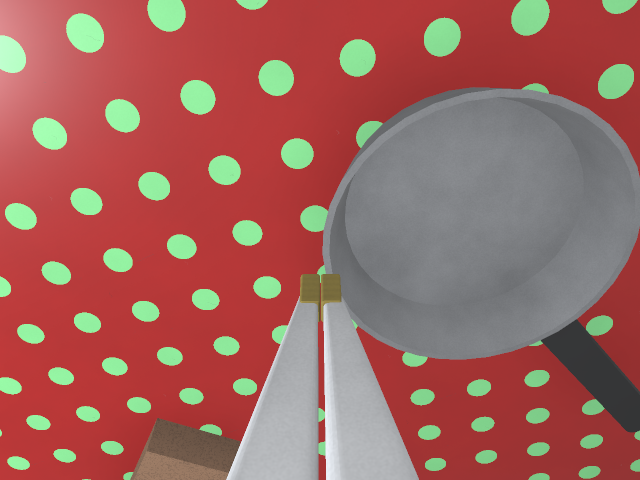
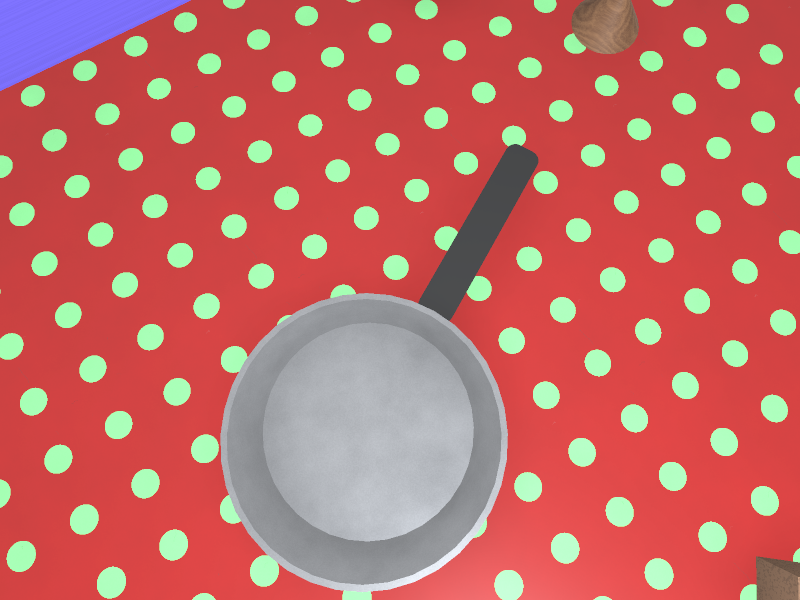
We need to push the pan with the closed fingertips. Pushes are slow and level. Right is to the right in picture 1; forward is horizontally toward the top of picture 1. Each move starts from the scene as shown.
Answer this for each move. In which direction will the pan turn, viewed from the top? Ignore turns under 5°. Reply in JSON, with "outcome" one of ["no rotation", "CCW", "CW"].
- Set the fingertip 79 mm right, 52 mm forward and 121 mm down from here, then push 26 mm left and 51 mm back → {"outcome": "CCW"}
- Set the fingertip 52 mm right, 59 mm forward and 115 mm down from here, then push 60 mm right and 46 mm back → {"outcome": "CW"}
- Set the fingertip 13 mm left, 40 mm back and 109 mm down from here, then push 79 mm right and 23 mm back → {"outcome": "CCW"}
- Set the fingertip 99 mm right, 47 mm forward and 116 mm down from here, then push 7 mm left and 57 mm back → {"outcome": "no rotation"}
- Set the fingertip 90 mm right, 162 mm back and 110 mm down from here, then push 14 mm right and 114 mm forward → {"outcome": "CCW"}
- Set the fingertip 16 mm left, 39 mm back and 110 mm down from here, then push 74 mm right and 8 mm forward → {"outcome": "CW"}
